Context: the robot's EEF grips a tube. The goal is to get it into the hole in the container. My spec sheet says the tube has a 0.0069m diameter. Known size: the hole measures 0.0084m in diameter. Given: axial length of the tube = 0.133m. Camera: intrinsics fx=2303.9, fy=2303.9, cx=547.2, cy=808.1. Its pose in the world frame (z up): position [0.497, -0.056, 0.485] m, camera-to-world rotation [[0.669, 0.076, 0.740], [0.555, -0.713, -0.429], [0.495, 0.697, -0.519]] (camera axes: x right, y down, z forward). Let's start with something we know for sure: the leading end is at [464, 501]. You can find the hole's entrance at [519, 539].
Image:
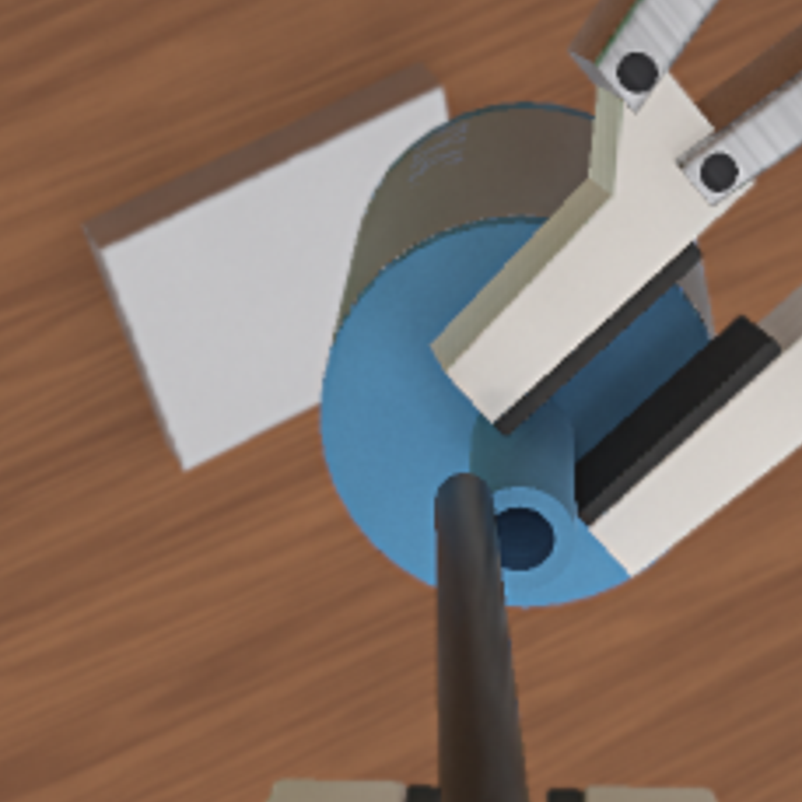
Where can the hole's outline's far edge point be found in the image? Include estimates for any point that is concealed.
[517, 571]

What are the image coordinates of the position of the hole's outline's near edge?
[521, 507]

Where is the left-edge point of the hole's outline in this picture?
[484, 537]

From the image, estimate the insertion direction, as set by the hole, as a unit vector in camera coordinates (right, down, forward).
[0.00, -0.51, 0.86]

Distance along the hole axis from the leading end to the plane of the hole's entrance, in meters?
0.0013 m

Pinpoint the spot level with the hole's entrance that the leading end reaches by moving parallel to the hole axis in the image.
[464, 497]

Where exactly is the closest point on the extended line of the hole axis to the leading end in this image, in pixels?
[519, 543]

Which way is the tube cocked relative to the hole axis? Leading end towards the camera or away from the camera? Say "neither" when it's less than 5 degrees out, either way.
away

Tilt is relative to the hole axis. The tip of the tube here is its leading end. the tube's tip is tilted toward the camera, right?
no

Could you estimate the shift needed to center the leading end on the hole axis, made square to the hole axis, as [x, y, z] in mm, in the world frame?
[6.7, -0.9, 5.0]

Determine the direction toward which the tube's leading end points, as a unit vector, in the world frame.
[0.64, -0.18, -0.75]

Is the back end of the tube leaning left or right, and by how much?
Right, 2°

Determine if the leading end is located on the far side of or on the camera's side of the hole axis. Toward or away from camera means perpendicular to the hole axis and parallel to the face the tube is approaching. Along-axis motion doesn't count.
camera's side

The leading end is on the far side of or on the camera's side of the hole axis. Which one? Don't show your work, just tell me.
camera's side
